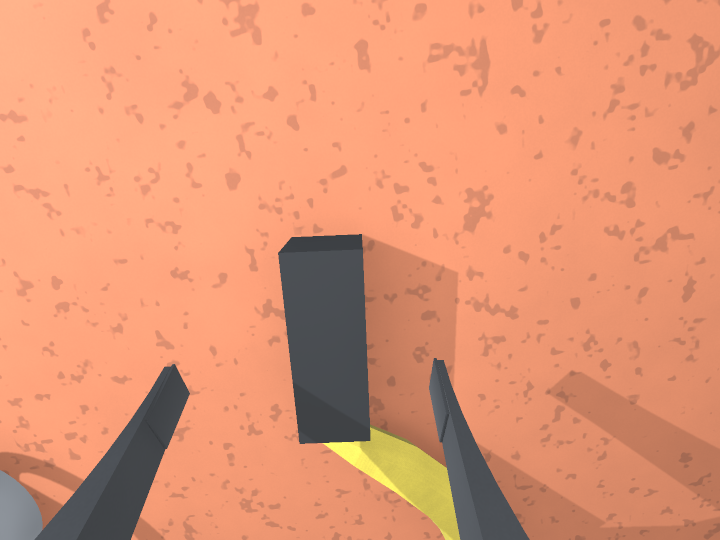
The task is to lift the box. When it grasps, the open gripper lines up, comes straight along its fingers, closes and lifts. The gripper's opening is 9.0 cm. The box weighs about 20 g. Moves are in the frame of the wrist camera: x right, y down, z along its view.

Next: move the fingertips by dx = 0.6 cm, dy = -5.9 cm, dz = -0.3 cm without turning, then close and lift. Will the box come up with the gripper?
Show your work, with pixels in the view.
Open fingertips: (196, 215) and (450, 209)
Their height above the table: 3.1 cm
Way in: clear.
Between the pads: nothing. They close 0.5 cm to the side of it.
Answer: No

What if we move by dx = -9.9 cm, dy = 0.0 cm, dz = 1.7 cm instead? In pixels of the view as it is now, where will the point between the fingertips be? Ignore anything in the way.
(72, 363)

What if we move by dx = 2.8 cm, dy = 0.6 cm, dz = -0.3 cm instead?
(384, 394)

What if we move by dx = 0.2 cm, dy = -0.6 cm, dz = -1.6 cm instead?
(305, 373)

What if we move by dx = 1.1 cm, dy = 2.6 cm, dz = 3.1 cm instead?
(341, 412)

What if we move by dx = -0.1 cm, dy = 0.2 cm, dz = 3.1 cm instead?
(315, 359)
